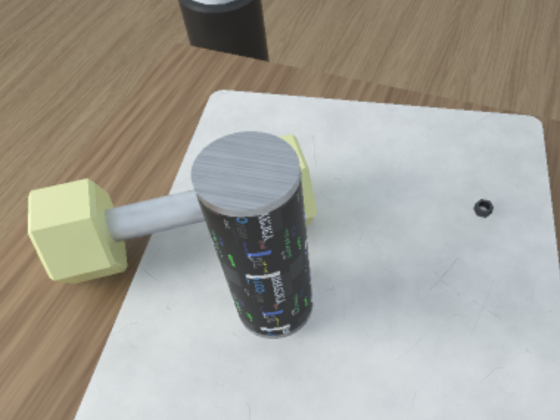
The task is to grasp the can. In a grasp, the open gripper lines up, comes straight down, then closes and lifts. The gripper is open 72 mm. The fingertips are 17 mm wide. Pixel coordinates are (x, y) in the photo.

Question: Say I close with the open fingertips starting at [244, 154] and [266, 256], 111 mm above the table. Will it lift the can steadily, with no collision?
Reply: Yes.
